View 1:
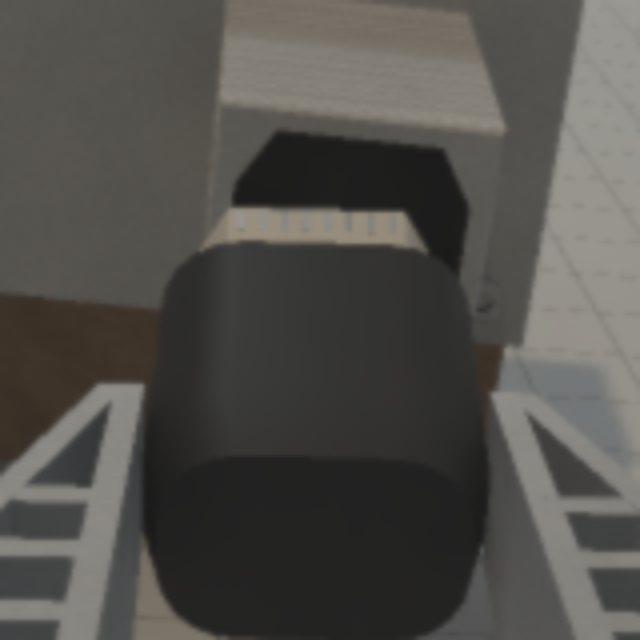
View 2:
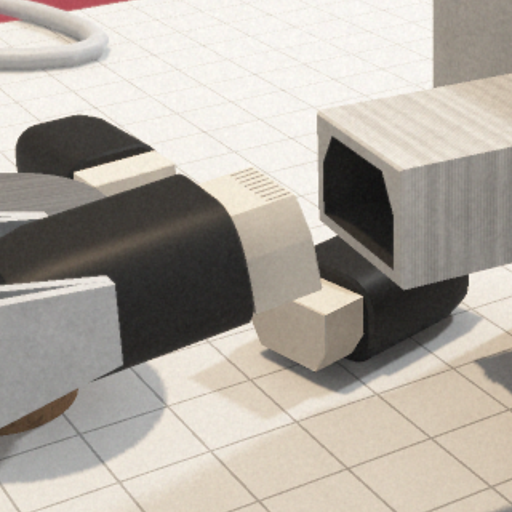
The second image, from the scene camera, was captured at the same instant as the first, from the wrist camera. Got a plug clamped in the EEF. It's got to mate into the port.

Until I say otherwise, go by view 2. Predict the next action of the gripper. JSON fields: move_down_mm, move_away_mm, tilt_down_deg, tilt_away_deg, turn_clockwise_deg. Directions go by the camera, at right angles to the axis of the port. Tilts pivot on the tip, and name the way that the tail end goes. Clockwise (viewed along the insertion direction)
{"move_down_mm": -1.2, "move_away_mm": -4.0, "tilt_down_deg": -7, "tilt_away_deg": -3, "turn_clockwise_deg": 5}
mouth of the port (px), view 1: (350, 210)
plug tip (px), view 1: (314, 277)
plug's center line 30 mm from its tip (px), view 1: (314, 479)
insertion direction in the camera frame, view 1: [0.00, -0.44, 0.90]
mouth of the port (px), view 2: (356, 197)
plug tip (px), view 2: (282, 222)
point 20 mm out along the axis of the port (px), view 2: (220, 226)
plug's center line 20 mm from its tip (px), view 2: (145, 270)
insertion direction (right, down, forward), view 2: [0.90, -0.17, 0.40]
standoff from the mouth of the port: 9.8 mm
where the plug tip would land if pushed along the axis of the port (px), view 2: (346, 208)
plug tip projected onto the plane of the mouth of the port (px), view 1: (312, 236)
